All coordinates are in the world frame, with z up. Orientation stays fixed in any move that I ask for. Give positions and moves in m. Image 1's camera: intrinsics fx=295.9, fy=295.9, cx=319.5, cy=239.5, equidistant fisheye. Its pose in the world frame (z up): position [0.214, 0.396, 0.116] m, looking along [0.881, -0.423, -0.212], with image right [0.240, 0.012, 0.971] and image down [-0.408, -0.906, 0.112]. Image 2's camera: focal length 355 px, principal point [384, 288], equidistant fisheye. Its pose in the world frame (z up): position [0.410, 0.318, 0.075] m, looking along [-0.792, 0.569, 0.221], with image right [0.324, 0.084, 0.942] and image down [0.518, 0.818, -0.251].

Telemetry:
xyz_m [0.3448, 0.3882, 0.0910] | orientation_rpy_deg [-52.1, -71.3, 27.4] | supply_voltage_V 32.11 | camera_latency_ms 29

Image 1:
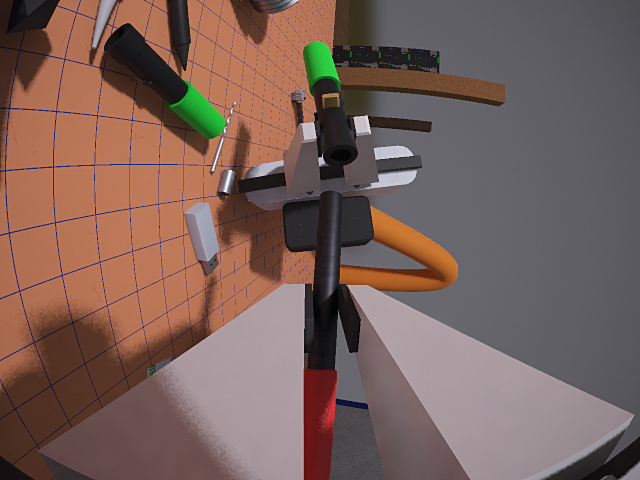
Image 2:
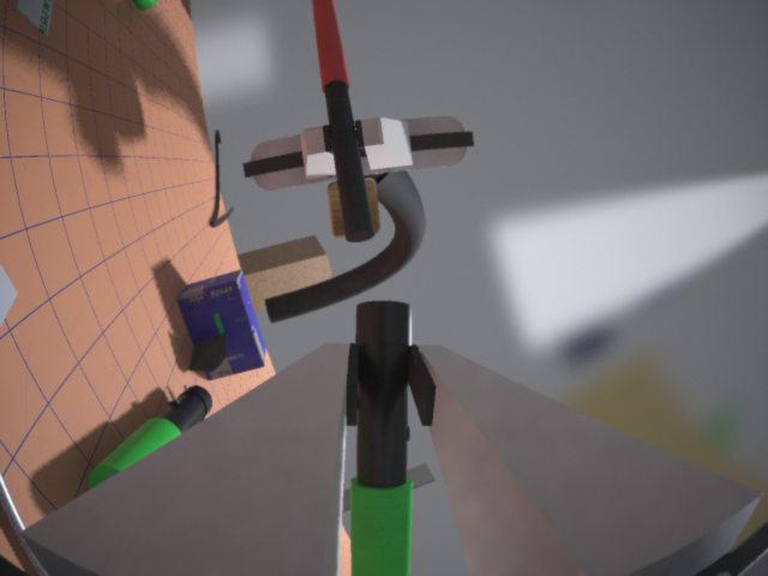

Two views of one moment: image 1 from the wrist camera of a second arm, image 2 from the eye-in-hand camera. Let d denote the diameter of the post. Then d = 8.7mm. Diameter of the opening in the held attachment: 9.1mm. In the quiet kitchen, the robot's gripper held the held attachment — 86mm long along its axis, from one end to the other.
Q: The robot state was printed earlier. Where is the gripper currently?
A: [0.3448, 0.3882, 0.0910]
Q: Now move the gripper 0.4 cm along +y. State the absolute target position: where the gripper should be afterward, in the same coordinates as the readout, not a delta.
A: [0.3448, 0.3922, 0.0910]
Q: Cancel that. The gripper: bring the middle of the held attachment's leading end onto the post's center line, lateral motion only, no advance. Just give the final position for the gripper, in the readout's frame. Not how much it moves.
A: [0.3427, 0.3900, 0.0883]
